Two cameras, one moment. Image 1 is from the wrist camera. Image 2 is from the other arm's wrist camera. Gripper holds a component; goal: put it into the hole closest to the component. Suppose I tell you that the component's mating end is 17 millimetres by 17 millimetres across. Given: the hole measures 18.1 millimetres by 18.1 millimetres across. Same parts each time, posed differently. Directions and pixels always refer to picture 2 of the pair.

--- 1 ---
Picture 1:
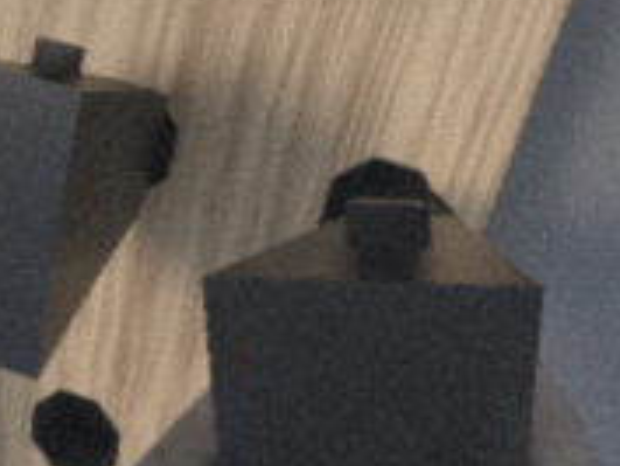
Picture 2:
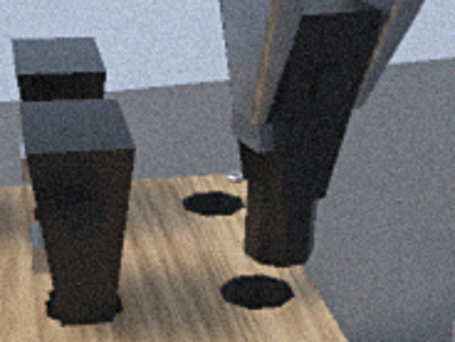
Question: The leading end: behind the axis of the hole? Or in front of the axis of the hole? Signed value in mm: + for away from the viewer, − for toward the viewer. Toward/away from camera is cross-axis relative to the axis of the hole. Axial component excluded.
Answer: 1.9
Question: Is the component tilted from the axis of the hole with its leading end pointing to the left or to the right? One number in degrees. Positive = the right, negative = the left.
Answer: -1.5
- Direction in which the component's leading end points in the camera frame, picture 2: [-0.07, 0.88, 0.47]
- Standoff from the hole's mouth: 10.5 mm

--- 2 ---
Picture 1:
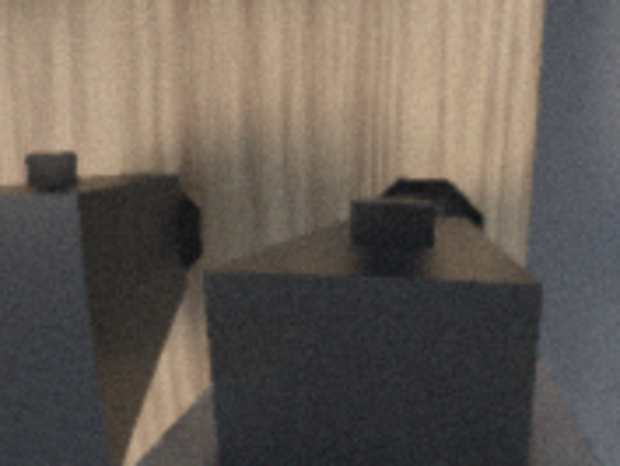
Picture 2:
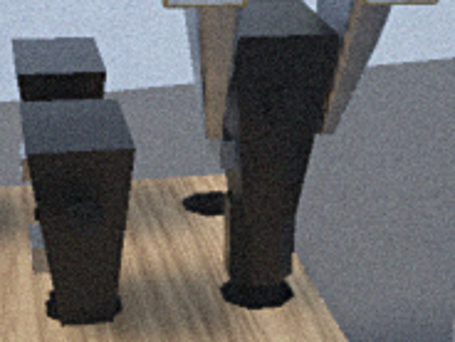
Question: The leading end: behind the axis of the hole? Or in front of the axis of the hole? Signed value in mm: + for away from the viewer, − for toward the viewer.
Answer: 0.3
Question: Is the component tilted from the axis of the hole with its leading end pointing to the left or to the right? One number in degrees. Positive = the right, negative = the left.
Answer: -0.3
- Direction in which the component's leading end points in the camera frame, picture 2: [-0.05, 0.88, 0.47]
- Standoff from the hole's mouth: 6.0 mm

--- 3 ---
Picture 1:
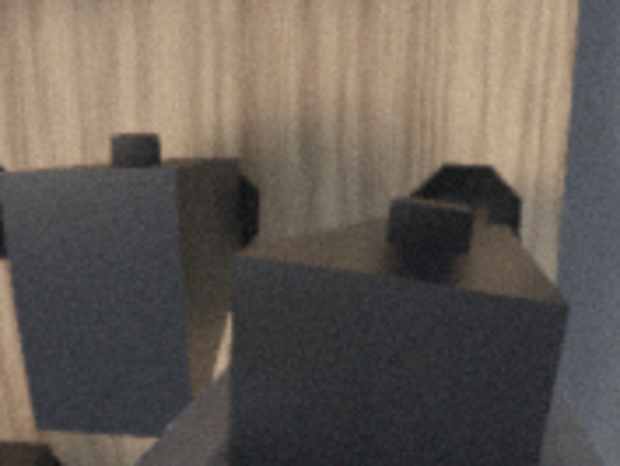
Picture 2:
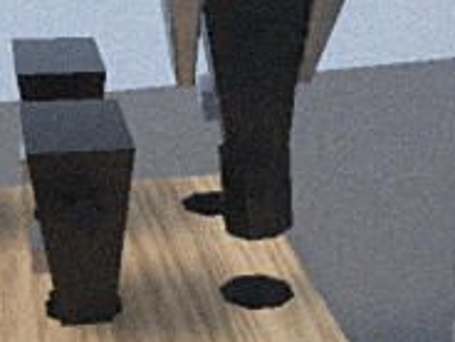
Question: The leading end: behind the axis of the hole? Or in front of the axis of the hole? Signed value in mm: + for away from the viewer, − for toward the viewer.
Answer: 0.1
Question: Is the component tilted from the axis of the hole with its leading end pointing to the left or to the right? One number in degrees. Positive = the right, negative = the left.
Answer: 4.8
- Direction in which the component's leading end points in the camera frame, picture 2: [0.05, 0.87, 0.49]
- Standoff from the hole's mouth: 18.9 mm

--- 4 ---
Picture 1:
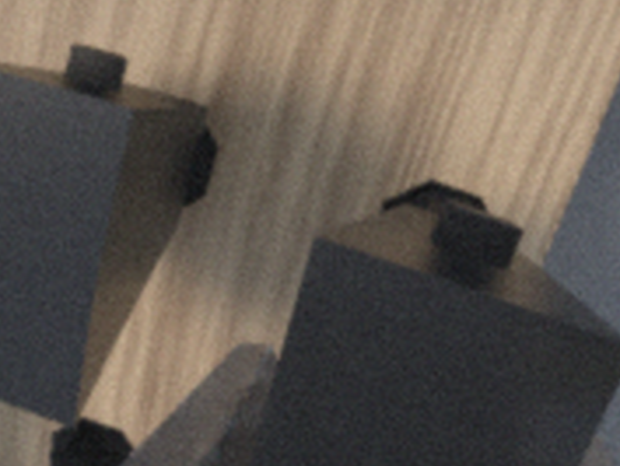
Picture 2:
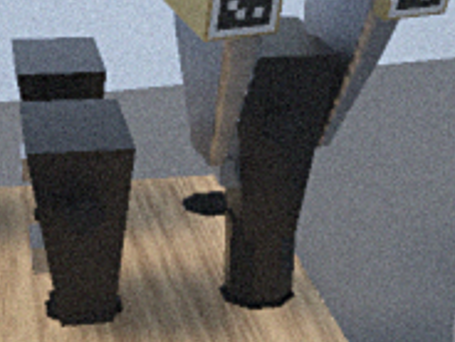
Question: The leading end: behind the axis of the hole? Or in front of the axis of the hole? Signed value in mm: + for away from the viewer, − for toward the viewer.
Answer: 0.2
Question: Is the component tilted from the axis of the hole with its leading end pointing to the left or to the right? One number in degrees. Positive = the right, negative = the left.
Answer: 0.0
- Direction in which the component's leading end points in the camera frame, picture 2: [-0.04, 0.88, 0.47]
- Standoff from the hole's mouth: 1.3 mm

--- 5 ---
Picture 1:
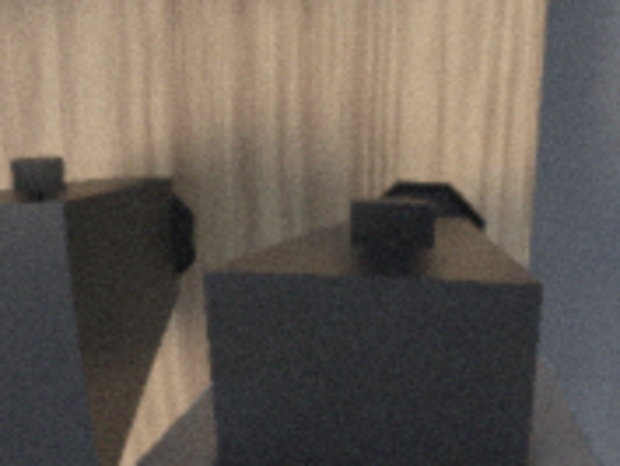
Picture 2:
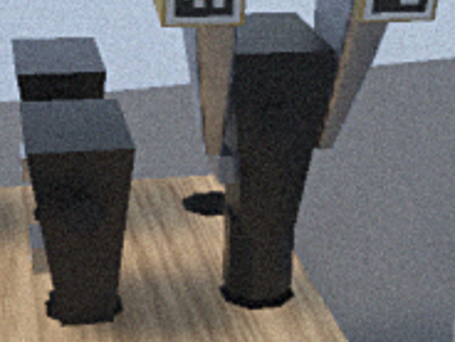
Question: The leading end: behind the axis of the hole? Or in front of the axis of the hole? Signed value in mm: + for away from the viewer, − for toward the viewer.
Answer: 0.0
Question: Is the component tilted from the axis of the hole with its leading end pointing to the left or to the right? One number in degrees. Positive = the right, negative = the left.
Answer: 0.0
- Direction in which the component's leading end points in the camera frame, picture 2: [-0.04, 0.88, 0.47]
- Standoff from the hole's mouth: 2.2 mm

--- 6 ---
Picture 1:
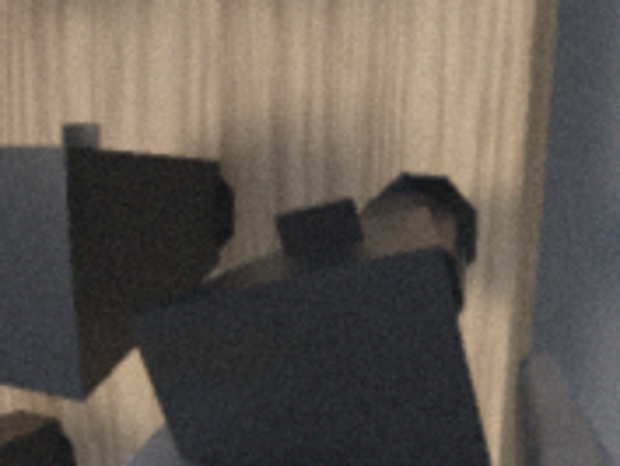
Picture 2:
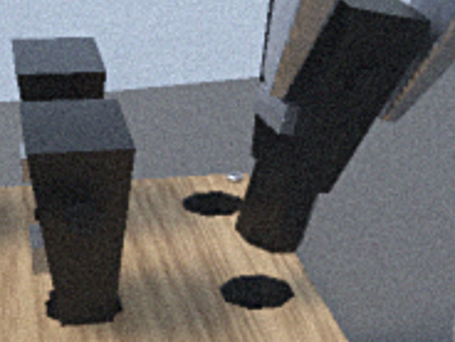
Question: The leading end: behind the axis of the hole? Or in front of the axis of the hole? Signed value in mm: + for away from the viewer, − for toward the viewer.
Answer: 1.2
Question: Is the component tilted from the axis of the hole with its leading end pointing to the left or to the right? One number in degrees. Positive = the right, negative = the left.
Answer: -15.3
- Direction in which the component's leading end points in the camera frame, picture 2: [-0.30, 0.84, 0.45]
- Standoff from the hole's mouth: 15.3 mm
